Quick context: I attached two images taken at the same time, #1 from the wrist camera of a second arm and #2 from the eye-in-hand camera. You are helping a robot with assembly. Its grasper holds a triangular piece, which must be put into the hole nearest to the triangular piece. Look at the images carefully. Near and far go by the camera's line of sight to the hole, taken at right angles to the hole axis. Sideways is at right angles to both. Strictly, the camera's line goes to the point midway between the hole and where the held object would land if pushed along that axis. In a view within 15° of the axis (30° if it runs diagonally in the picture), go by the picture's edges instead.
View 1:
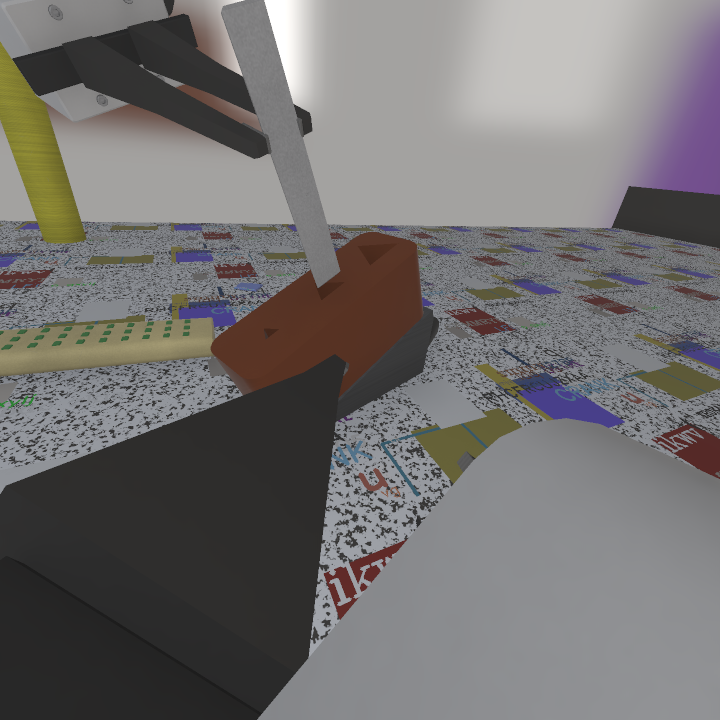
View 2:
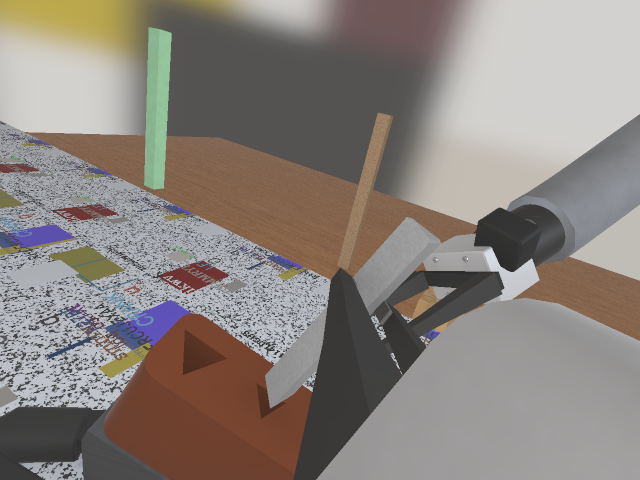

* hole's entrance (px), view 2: [268, 401]
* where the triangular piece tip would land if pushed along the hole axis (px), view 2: [268, 401]
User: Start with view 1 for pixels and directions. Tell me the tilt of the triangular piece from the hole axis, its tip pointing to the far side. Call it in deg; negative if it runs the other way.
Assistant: 0
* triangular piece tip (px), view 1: [323, 278]
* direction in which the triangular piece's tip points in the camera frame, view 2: [-0.58, 0.73, 0.37]
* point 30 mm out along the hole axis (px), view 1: [309, 235]
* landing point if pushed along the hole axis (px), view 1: [326, 288]
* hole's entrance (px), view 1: [326, 288]
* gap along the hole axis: 6.0 mm
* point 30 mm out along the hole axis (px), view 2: [304, 362]
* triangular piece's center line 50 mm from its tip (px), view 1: [290, 176]
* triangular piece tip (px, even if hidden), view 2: [274, 393]
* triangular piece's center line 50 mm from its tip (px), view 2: [340, 324]
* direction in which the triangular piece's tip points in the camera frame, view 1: [0.20, 0.67, 0.71]
